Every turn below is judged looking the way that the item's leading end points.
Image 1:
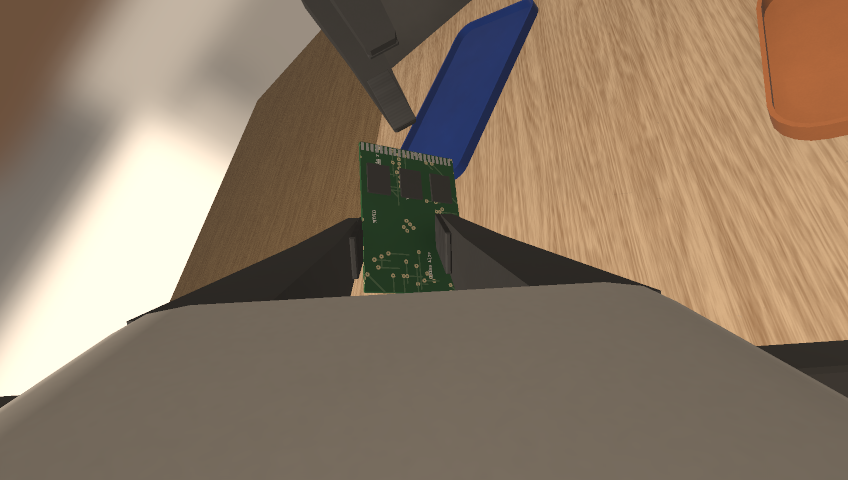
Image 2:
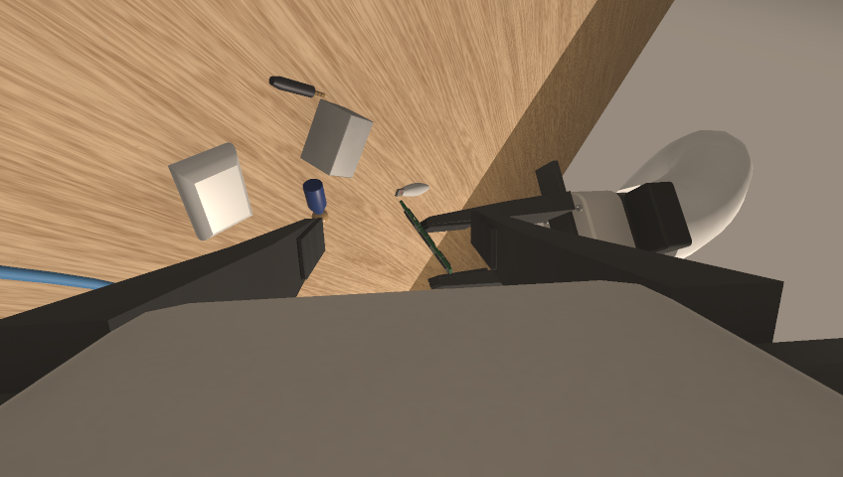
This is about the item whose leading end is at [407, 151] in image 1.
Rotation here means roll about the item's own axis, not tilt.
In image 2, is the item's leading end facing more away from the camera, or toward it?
Toward
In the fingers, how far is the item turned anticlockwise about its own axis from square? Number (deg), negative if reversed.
-24
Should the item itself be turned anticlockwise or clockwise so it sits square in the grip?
Anticlockwise
